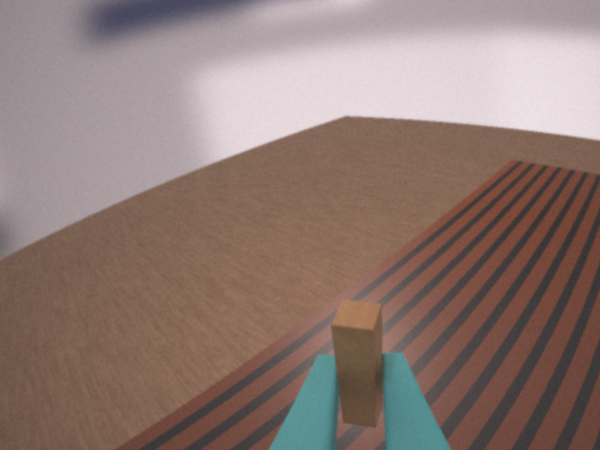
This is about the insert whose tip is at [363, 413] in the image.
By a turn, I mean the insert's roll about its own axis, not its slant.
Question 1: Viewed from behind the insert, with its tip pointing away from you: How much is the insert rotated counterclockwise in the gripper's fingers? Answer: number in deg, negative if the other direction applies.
-13

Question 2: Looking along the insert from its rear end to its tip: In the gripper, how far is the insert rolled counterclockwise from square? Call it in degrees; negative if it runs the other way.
-13
